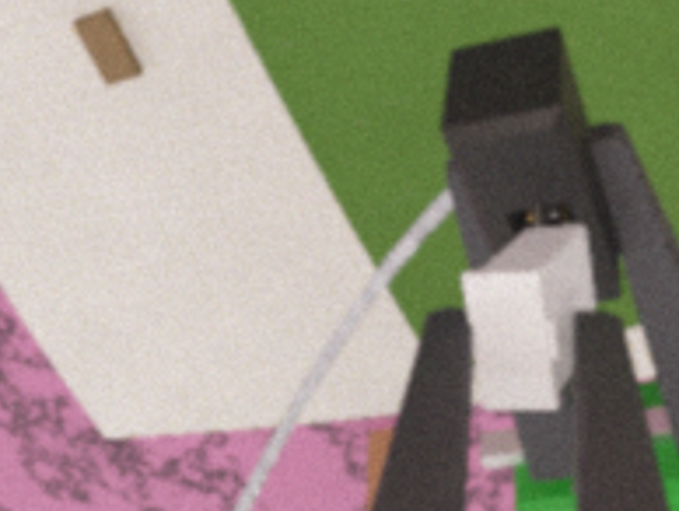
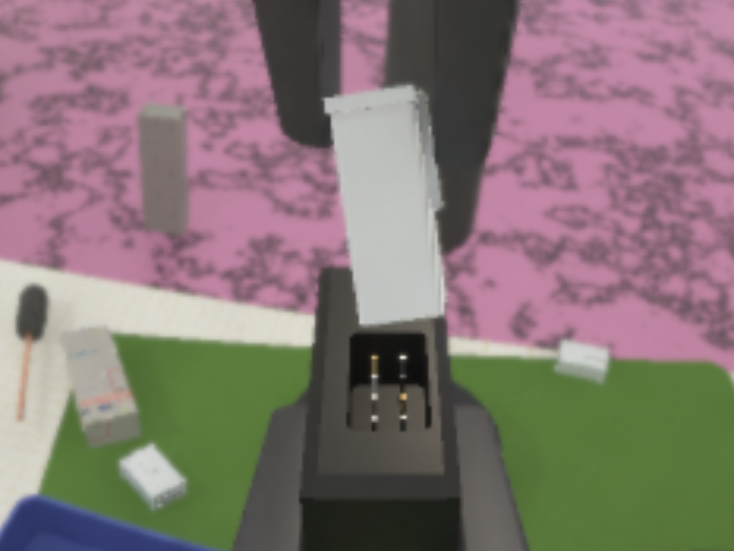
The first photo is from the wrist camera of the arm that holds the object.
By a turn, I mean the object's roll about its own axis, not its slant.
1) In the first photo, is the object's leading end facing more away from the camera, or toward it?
away

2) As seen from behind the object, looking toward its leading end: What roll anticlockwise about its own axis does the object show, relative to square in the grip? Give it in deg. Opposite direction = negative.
9
